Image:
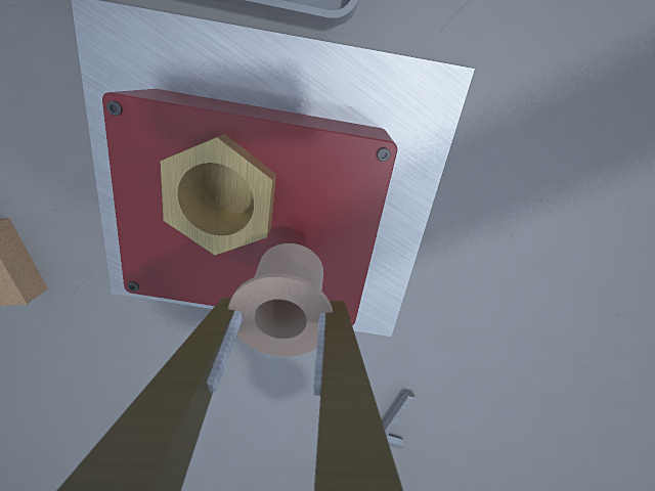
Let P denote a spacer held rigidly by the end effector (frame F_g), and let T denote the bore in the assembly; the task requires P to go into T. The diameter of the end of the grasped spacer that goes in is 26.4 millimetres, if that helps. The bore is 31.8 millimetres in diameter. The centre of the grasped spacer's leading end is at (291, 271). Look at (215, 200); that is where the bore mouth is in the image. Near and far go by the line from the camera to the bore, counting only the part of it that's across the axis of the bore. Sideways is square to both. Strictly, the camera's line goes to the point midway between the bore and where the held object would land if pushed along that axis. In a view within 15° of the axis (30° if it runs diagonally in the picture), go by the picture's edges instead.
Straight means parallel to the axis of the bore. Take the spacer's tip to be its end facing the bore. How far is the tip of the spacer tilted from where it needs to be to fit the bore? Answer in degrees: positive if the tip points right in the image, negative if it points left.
-2.5°

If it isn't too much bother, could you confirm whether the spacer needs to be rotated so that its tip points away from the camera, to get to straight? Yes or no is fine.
Yes

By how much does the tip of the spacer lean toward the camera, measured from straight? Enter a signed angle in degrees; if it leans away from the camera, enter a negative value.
3.8°

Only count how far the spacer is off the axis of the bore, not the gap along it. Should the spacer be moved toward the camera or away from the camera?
toward the camera

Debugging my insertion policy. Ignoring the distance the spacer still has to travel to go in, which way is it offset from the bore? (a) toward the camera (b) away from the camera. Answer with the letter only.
b

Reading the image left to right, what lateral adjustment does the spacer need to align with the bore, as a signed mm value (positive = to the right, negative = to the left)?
-40.4 mm

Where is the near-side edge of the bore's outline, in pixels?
(231, 168)

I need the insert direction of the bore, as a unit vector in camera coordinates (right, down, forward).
[0.04, -0.44, 0.90]

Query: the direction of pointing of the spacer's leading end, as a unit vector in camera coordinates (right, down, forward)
[0.04, -0.51, 0.86]

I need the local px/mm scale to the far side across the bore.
2.2

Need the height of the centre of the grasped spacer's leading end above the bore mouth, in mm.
13.3 mm

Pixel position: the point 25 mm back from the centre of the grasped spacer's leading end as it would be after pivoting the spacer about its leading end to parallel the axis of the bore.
(281, 307)

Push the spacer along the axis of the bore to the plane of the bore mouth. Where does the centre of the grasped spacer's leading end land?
(295, 255)
